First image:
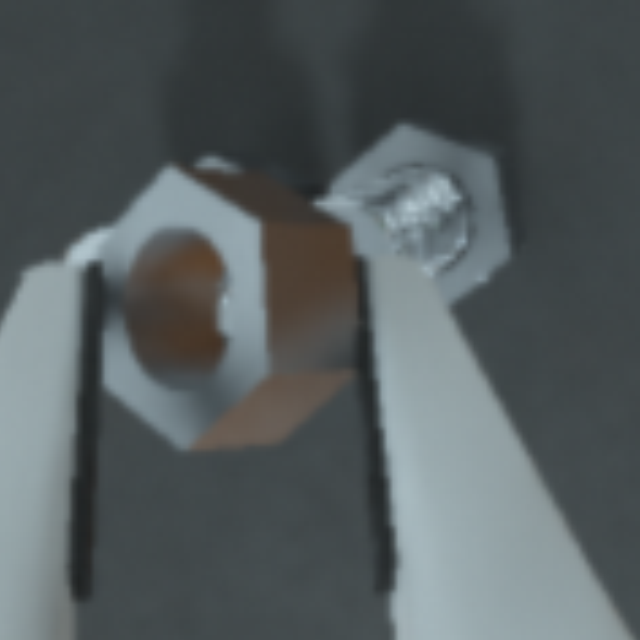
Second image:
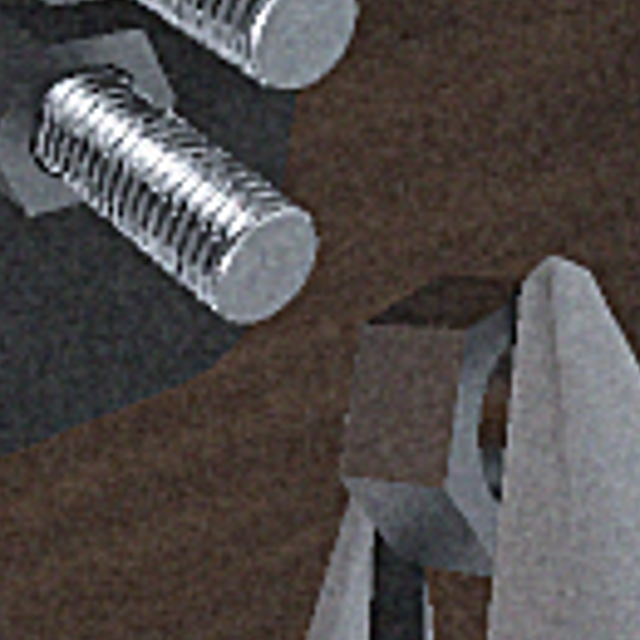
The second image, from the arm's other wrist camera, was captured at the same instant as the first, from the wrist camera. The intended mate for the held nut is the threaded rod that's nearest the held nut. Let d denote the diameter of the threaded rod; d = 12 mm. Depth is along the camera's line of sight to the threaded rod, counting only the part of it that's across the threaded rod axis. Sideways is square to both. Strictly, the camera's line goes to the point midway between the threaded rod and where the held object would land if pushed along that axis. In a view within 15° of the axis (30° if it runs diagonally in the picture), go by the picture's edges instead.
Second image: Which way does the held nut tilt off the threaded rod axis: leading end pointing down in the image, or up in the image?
down
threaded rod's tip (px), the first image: [336, 259]
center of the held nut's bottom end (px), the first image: [272, 306]
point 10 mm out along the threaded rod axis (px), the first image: [301, 275]
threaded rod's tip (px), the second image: [269, 268]
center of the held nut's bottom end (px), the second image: [418, 413]
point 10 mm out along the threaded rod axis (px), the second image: [341, 325]
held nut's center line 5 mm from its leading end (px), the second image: [469, 418]
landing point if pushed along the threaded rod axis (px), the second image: [258, 283]
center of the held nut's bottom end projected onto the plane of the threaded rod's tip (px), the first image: [349, 268]

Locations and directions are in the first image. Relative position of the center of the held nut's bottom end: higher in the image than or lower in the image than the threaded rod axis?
lower

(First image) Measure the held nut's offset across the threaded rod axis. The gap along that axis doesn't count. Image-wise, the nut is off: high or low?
Low

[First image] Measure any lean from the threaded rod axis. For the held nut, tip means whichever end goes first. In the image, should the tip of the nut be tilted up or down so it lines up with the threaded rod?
up

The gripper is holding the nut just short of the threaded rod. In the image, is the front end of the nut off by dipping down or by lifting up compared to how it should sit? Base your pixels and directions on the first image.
down
